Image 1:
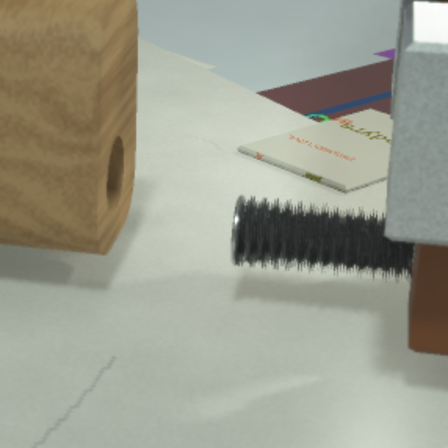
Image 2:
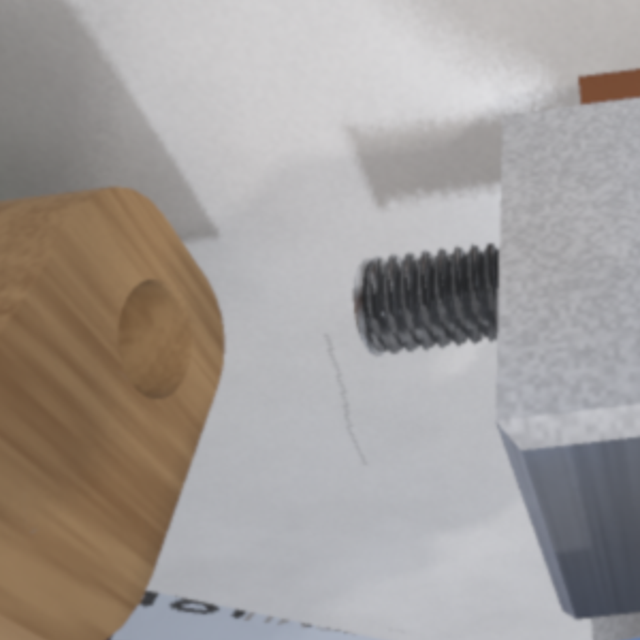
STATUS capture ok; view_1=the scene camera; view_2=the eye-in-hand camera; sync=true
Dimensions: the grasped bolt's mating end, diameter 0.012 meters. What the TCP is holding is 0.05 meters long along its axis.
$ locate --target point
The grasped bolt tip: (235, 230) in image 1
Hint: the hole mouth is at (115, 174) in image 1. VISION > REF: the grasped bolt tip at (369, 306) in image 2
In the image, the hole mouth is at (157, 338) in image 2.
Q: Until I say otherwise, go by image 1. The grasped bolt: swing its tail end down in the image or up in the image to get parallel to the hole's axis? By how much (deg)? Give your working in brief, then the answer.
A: Tip at (235, 230)
20 mm back along its center line: (360, 242)
If it were straight, that would be at (360, 242)
The difference has a component of 0.0 px up in the image
At about 6.31 px/mm, that's 0.0 / 6.31 = 0.0 mm
Its tail end leans asin(0.0 / 20) = 0° that way
=> 0°
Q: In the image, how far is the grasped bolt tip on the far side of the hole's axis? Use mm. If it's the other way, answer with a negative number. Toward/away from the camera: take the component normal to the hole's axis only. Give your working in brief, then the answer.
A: Image 1: tip at (235, 230), hole at (115, 174)
Image 2: tip at (369, 306), hole at (157, 338)
Let g be the gap along the axis, d the offset away from image 1's camera, and s the offset downward in image 1
s ≈ 7.1 mm
In image 1 it looks 20.1 mm out along the axis: 0.98 g + 0.2 d = 20.1
In image 2 it looks -0.7 mm across the axis (down is positive): -0.9 d - 0.43 s = -0.7
Solving: g = 21.0 mm, d = -2.6 mm
=> -2.6
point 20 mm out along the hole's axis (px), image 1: (235, 186)
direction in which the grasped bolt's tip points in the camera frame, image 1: [-0.98, -0.10, 0.16]
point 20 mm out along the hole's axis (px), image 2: (338, 316)
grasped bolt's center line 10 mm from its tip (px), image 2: (453, 296)
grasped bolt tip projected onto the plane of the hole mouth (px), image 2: (195, 328)
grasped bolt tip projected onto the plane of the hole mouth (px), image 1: (108, 217)
